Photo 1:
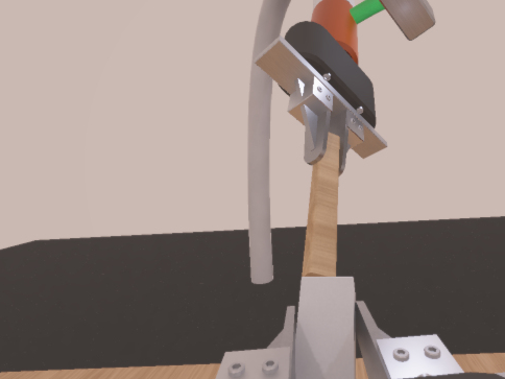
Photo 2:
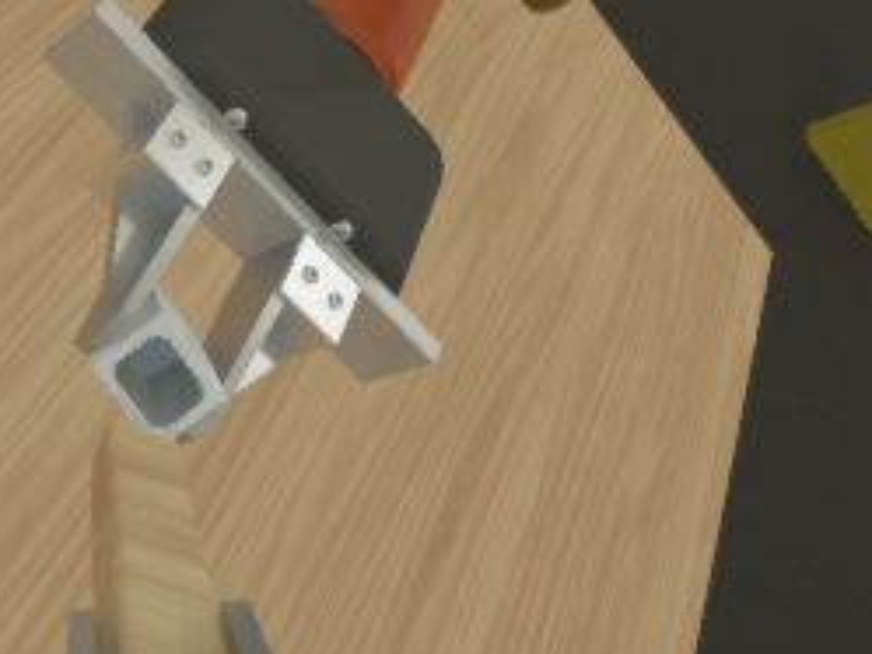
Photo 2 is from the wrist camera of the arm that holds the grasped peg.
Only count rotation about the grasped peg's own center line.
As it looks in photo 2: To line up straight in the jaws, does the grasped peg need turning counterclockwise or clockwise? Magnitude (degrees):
counterclockwise, 22.3°

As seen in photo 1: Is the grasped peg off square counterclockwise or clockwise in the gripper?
counterclockwise

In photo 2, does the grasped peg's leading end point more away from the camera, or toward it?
away

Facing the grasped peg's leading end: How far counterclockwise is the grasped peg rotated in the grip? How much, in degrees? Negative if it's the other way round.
22.3

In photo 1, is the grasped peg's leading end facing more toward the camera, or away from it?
toward
